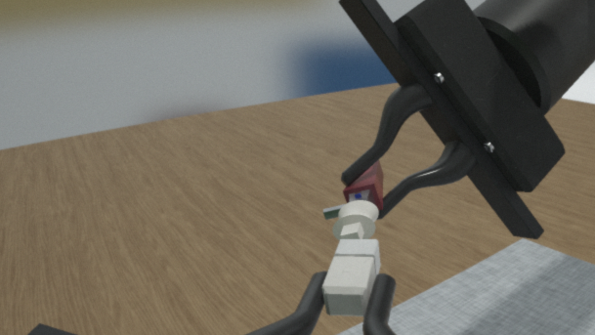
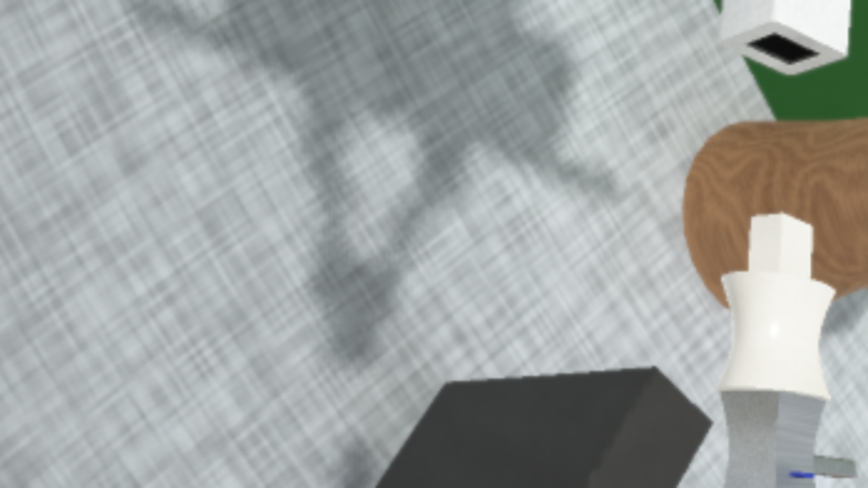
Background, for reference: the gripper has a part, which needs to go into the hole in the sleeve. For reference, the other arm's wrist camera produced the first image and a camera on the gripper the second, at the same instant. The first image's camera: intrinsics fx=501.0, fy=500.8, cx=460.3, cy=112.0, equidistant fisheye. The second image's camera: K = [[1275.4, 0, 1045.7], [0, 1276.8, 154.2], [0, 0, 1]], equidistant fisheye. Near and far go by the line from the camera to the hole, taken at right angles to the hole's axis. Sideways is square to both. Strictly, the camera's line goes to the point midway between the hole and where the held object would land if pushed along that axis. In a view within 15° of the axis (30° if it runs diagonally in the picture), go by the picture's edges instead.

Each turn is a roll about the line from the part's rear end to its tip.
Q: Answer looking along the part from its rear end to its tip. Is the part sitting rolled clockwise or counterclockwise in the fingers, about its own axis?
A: Counterclockwise
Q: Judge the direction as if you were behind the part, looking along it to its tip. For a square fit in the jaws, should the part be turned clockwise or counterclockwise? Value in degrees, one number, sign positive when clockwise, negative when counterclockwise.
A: +21
